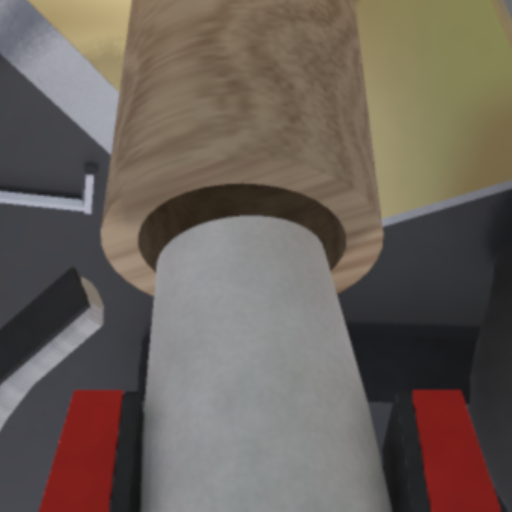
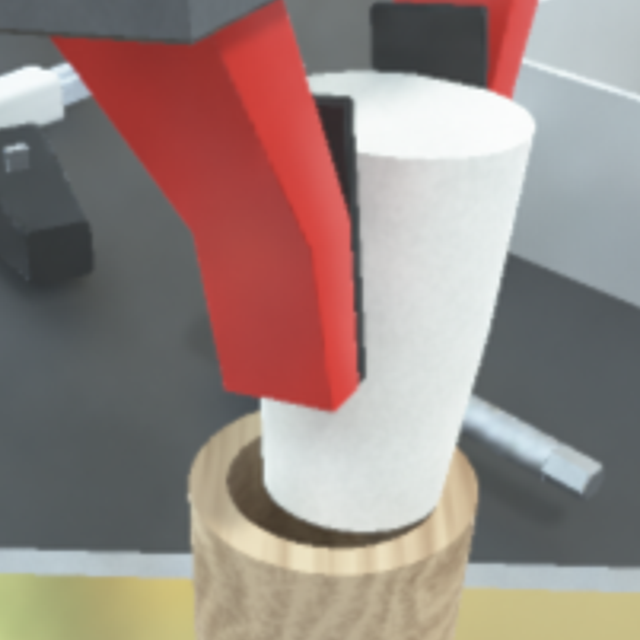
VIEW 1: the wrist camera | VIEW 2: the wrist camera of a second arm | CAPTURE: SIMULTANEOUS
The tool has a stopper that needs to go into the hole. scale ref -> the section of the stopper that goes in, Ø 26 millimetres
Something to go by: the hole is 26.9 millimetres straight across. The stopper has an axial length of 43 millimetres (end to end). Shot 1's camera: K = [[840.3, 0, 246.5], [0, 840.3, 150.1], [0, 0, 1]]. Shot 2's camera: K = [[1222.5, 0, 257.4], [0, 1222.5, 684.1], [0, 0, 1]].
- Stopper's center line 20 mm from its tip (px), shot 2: (370, 329)
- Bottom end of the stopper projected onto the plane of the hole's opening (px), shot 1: (241, 257)
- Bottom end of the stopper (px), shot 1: (241, 264)
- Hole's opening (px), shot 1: (242, 246)
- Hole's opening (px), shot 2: (333, 480)
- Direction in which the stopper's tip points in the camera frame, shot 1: [-0.09, -0.77, 0.63]
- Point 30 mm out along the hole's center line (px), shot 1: (241, 483)
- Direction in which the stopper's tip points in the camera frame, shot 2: [-0.05, 0.75, 0.66]
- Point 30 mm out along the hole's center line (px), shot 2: (348, 254)
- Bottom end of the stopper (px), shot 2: (352, 481)
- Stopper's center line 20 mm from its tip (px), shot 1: (255, 412)
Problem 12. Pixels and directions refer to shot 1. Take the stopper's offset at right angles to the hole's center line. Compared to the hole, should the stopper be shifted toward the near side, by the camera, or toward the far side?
Toward the near side, 2.7 mm.
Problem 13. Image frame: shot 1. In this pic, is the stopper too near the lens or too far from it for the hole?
Too far
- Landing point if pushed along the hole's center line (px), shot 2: (351, 488)
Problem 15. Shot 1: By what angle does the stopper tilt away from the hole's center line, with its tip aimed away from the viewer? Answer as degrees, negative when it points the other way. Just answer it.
0
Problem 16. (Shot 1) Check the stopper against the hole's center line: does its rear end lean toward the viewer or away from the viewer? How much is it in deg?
0°
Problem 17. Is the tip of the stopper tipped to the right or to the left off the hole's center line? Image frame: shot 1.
Left
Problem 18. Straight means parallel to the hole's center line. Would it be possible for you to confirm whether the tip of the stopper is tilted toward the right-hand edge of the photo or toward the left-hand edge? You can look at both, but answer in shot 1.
It is tilted toward the left-hand edge.
